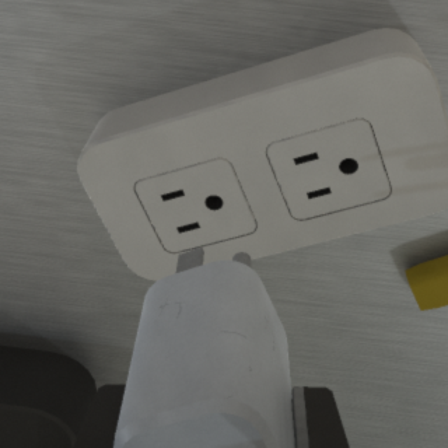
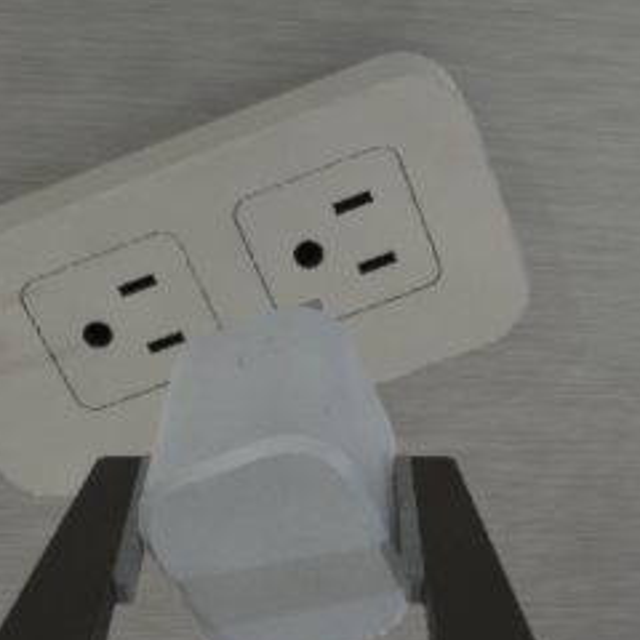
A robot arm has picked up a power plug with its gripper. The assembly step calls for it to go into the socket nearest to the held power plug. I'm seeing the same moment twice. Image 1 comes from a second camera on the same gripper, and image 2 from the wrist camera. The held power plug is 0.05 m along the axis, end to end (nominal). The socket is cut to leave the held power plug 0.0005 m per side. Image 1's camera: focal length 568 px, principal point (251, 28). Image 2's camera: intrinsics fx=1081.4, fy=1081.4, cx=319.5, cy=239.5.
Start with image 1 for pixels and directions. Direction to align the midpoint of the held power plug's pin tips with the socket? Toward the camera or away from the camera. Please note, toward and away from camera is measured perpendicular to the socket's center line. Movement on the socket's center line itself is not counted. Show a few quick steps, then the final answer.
Image 1: leading end at (220, 265), socket at (196, 207)
Image 2: leading end at (288, 351), socket at (338, 243)
Let g be the gap along the axis, d the offset away from image 1's camera, and s the offset to the right in image 1
s ≈ 9.2 mm
In image 1 it looks 12.5 mm out along the axis: 0.63 g + 0.78 d - 0.03 s = 12.5
In image 2 it looks 15.5 mm out along the axis: 0.39 g - 0.88 d - 0.27 s = 15.5
Solving: g = 29.4 mm, d = -7.4 mm
So: Away
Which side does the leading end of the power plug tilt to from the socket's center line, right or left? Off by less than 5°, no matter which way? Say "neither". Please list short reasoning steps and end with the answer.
Leading end at (220, 265)
30 mm back along its center line: (213, 372)
If it were straight, that would be at (206, 375)
The difference has a component of 7.0 px right
At about 4.92 px/mm, that's 7.0 / 4.92 = 1.4 mm
Its back end leans asin(1.4 / 30) = 3° that way, so its leading end points left
So: neither
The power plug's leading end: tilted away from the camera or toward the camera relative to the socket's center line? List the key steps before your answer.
If it were straight, the power plug would be seen about 44° from end-on
It's seen about 42° from end-on
Its back end leans 44 - 42 = 2° toward the camera, so its leading end points away from the camera
So: Away
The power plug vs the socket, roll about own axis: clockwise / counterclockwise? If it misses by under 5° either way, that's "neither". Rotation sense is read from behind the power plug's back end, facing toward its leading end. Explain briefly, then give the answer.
Across its leading end, its midline runs from (190, 274) to (250, 255)
Matched to the socket, that would run from (189, 274) to (250, 256)
So it's rolled about 1° counterclockwise
So: neither
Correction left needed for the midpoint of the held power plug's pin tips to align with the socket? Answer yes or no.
Yes
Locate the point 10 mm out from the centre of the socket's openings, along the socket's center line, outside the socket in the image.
(191, 230)
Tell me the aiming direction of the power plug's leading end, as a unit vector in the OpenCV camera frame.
[-0.01, -0.33, 0.94]
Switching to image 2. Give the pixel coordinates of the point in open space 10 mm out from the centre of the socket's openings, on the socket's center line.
(342, 265)
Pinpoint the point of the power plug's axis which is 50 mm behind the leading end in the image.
(276, 565)
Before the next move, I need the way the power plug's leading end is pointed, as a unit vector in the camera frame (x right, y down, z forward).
[0.00, -0.40, 0.92]
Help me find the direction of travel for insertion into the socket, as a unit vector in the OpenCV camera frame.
[-0.05, -0.38, 0.92]
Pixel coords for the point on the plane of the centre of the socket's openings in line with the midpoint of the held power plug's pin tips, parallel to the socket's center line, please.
(284, 275)
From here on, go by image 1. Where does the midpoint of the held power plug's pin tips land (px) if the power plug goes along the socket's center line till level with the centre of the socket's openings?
(229, 192)
